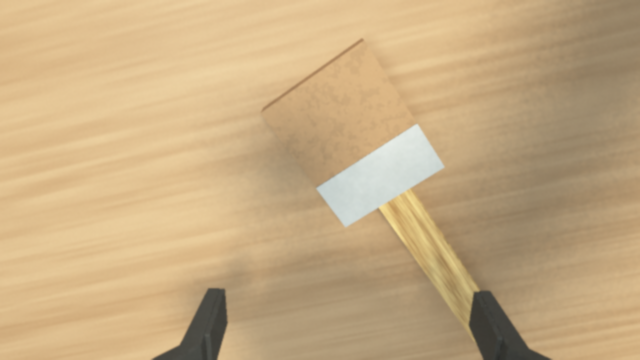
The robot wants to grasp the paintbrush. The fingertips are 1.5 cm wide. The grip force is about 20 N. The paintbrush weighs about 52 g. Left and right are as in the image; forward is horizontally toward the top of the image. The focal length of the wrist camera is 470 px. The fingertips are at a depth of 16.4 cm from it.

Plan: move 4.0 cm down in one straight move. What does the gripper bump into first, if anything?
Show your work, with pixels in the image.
Path of the gripper's tip: [348, 307] to [343, 248]
Height above the table: 8.9 cm to 4.9 cm
Nothing is in the way.
Answer: Nothing

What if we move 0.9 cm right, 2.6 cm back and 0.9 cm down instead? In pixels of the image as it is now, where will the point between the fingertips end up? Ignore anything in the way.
[369, 348]

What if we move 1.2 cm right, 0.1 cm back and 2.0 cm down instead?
[376, 276]

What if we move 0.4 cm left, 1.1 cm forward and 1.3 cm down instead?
[336, 260]

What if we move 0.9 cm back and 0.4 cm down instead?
[347, 319]
